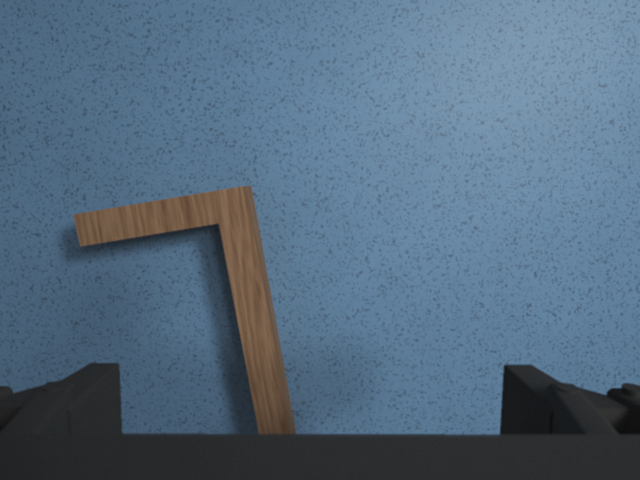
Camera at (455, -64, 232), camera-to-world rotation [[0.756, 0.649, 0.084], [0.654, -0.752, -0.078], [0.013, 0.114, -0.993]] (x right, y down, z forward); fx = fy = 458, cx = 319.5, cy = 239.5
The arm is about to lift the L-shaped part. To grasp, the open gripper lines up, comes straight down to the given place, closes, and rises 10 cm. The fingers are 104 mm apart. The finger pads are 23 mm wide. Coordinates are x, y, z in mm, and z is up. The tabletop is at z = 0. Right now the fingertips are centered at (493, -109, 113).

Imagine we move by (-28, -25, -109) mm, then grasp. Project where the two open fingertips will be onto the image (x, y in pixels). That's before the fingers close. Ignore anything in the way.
(135, 304) and (340, 305)

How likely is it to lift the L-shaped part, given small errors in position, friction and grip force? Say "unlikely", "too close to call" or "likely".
likely
